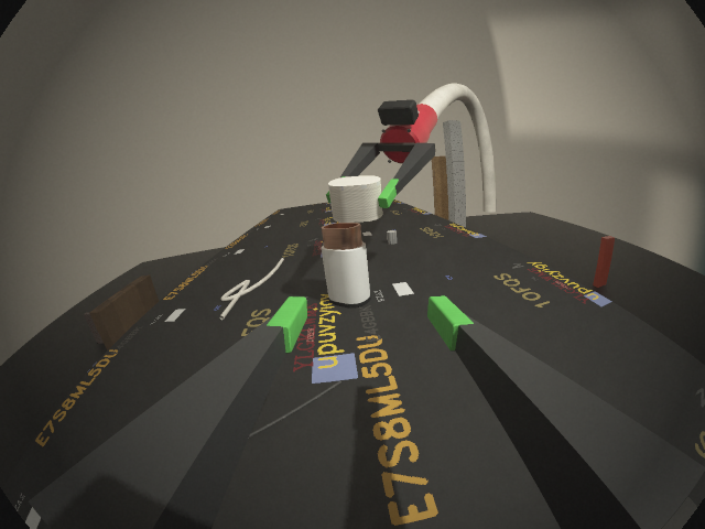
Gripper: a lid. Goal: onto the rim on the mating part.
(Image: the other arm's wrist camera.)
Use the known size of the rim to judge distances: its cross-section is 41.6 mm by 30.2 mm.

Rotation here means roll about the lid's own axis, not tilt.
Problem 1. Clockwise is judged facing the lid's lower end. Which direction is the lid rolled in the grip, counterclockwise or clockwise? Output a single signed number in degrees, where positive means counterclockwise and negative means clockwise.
-25.1
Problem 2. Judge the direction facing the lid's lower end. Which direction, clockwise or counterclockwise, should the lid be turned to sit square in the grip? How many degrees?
Counterclockwise, 25.1 deg
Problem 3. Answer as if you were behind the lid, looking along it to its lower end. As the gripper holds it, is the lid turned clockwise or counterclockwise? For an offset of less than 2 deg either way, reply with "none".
Counterclockwise
